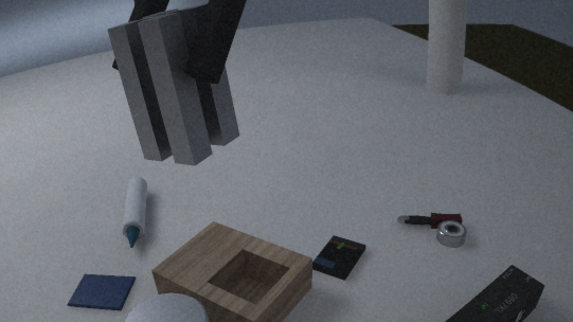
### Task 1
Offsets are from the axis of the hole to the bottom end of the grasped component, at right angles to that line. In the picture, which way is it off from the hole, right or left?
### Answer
left
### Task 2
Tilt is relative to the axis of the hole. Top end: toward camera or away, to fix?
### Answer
toward
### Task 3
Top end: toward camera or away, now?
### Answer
away
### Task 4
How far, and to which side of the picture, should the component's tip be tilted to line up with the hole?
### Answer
5° to the left
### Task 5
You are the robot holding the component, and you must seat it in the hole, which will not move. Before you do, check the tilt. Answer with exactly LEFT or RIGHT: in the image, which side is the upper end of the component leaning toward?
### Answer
LEFT
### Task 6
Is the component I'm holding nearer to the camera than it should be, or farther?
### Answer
It's farther than it should be.
